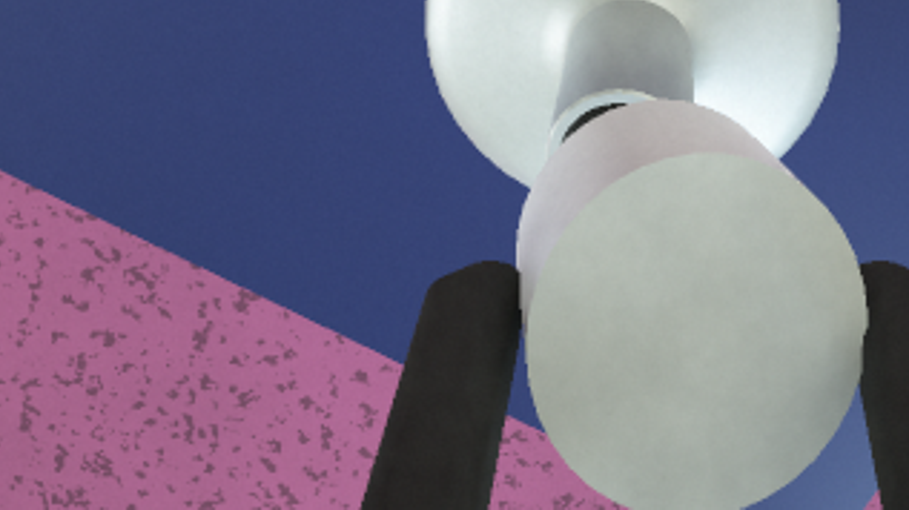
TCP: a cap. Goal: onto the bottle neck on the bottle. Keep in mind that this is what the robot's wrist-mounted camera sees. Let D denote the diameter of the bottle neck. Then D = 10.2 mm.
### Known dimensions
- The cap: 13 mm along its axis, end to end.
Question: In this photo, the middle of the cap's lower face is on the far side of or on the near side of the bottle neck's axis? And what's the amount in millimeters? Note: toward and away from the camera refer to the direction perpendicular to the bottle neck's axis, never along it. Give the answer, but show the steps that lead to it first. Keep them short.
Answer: Leading end at (658, 242), bottle neck at (619, 158)
Gap along the axis ≈ 11.1 mm
Pushed straight on, it lands at (661, 139)
Its miss has a component of 22.0 px to the near side
Scale that way ≈ 13.28 px/mm
Offset = 22.0 / 13.28 = 1.7 mm
So: Near side, 1.7 mm

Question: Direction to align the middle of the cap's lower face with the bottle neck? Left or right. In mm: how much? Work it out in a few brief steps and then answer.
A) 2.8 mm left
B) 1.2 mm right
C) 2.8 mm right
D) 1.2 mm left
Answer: Leading end at (658, 242), bottle neck at (619, 158)
Gap along the axis ≈ 11.1 mm
Pushed straight on, it lands at (661, 139)
Its miss has a component of 40.7 px right
Scale that way ≈ 14.68 px/mm
Offset = 40.7 / 14.68 = 2.8 mm
So: A

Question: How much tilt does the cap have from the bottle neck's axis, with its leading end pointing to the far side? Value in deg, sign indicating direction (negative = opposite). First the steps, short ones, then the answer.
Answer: Leading end at (658, 242)
10 mm back along its center line: (689, 307)
If it were straight, that would be at (653, 369)
The difference has a component of 54.7 px to the near side
At about 17.38 px/mm, that's 54.7 / 17.38 = 3.1 mm
Its tail end leans asin(3.1 / 10) = 18° that way, so its leading end points to the far side
So: 18
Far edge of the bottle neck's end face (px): (615, 225)
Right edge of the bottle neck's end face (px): (693, 163)
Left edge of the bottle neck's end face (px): (545, 154)
